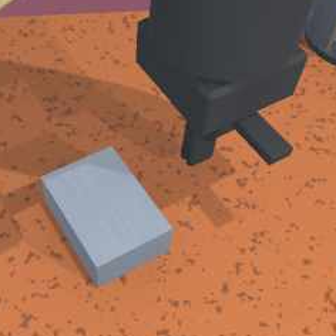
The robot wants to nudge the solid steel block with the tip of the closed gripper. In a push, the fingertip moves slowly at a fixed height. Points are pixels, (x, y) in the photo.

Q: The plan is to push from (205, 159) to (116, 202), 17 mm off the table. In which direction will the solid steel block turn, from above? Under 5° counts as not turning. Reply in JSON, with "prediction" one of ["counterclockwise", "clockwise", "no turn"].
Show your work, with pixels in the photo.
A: In the photo, it goes mostly left.
The center of mass is at (105, 214). Projected to the push's height, it's at (104, 208).
The push's line passes through the center of mass.
Pushing left, through the center of mass, slides it with almost no turn.
Answer: {"prediction": "no turn"}
